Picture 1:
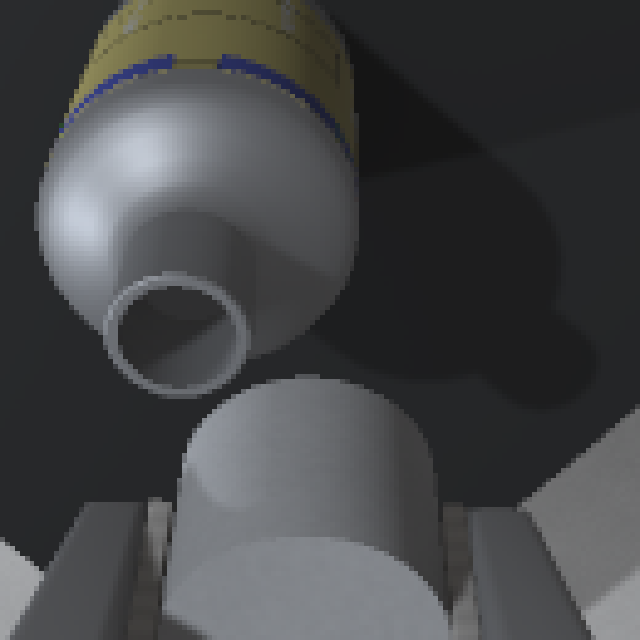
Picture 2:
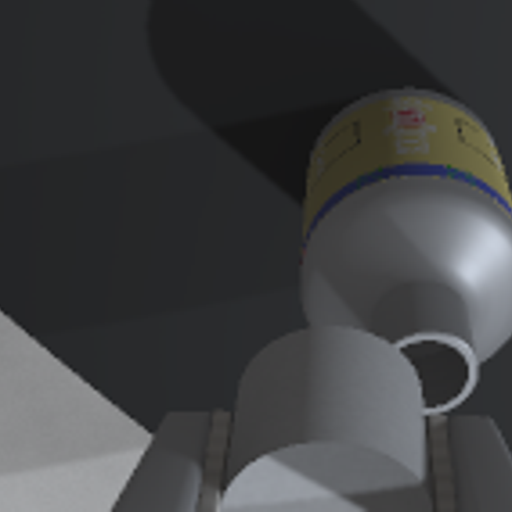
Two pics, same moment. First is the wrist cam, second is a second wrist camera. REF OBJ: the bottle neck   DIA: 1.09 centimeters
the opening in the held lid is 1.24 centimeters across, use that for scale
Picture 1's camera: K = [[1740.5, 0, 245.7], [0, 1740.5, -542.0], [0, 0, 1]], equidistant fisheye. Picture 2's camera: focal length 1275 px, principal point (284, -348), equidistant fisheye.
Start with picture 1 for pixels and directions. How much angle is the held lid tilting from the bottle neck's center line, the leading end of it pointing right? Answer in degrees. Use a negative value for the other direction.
0

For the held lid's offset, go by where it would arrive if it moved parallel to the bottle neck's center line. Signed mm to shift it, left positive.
10.2 mm

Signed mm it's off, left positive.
-10.2 mm

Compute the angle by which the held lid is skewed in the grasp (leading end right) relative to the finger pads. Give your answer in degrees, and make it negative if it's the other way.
0

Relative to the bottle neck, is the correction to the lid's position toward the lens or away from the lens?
Toward the lens
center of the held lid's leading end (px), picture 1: (308, 478)
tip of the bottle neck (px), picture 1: (177, 338)
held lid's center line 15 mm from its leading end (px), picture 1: (304, 605)
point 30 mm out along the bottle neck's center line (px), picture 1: (136, 569)
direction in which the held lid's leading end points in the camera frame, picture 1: [0.04, 0.00, 1.00]
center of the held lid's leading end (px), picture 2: (330, 399)
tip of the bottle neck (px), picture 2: (426, 375)
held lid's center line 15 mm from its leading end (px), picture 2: (327, 491)
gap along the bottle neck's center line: 11.9 mm
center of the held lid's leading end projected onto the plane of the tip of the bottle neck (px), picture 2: (331, 338)
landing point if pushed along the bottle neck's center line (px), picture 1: (310, 394)
